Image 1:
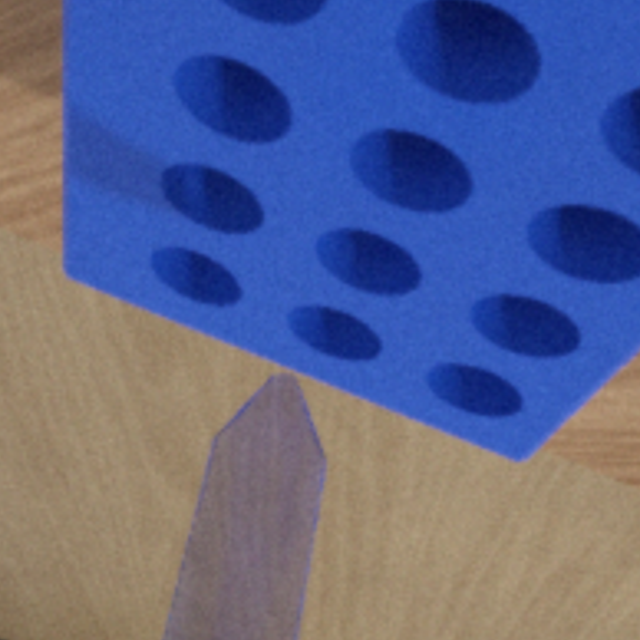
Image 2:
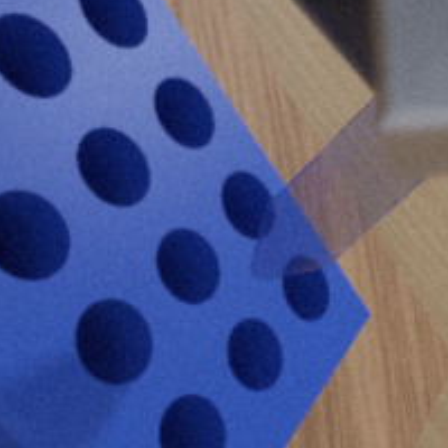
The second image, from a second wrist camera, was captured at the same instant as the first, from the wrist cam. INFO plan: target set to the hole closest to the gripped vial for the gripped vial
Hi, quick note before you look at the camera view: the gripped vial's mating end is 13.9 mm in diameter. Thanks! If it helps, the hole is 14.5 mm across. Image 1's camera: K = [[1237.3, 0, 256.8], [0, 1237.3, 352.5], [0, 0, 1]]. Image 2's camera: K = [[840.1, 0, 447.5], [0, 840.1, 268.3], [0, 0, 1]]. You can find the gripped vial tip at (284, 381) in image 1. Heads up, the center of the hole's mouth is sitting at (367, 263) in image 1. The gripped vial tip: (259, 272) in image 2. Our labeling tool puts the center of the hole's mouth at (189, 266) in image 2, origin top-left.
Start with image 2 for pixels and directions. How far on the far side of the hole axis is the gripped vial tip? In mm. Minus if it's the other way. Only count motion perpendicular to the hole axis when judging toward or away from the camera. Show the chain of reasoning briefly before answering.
Image 2: tip at (259, 272), hole at (189, 266)
Image 1: tip at (284, 381), hole at (367, 263)
Let g be the gap along the axis, d the offset away from image 2's camera, and s the offset downward in image 2
s ≈ 4.9 mm
In image 2 it looks 10.3 mm out along the axis: 0.67 g + 0.74 d - 0.02 s = 10.3
In image 1 it looks -4.3 mm across the axis (right is positive): 0.91 d - 0.41 s = -4.3
Solving: g = 18.3 mm, d = -2.5 mm
Answer: -2.5

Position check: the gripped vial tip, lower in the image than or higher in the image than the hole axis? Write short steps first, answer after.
Tip at (259, 272), hole at (189, 266)
Gap along the axis ≈ 18.3 mm
Pushed straight in, it lands at (188, 294)
Its miss has a component of 27.1 px toward the bottom of the picture
Scale that way ≈ 5.5 px/mm
Offset = 27.1 / 5.5 = 4.9 mm
Answer: Lower

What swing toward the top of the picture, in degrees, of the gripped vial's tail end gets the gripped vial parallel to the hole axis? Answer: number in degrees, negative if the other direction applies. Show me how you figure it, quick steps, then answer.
Tip at (259, 272)
30 mm back along its center line: (369, 167)
If it were straight, that would be at (398, 227)
The difference has a component of 66.2 px toward the top of the picture
At about 6.64 px/mm, that's 66.2 / 6.64 = 10.0 mm
Its tail end leans asin(10.0 / 30) = 19° that way, so its tip points toward the bottom of the picture
Answer: -19
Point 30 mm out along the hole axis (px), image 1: (287, 466)
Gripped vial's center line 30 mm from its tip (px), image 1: (242, 582)
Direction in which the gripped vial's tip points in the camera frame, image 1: [0.17, -0.71, 0.68]
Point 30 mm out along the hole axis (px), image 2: (309, 224)
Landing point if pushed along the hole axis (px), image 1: (332, 264)

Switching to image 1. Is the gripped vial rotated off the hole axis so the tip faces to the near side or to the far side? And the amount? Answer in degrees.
Far side, 18°

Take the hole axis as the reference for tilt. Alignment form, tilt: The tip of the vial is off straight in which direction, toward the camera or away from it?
The tip is off straight by 18° away from the camera.
